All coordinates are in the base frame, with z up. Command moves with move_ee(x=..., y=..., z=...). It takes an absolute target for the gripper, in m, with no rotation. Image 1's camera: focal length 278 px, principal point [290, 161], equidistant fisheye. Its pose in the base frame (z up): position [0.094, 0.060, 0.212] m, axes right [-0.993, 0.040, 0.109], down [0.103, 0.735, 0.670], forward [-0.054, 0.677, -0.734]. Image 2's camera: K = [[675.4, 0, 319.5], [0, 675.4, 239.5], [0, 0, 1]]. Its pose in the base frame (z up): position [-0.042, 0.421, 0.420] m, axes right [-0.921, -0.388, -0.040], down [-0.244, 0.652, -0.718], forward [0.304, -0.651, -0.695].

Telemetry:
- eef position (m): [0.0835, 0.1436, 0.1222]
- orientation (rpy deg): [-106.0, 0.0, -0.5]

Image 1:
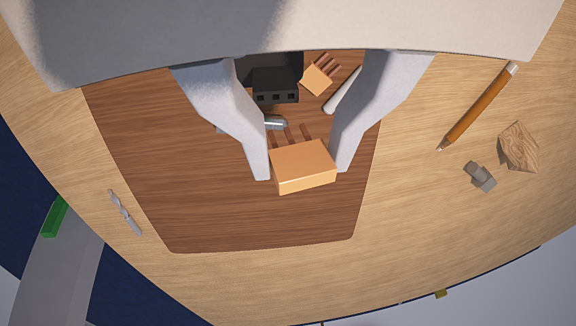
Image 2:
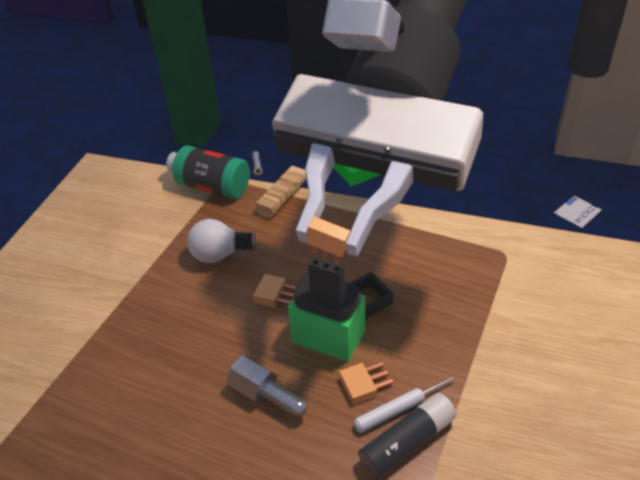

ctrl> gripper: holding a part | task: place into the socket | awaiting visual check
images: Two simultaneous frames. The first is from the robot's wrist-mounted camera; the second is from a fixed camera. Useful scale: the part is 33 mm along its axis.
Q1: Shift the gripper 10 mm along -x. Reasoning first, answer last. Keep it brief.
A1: Now at [0.0835, 0.1436, 0.1222]
Move by [-0.0100, 0.0000, 0.0000]
x: 0.0835 - 0.0100 = 0.0735
y: 0.1436 + 0.0000 = 0.1436
z: 0.1222 + 0.0000 = 0.1222
So: move_ee(x=0.0735, y=0.1436, z=0.1222)
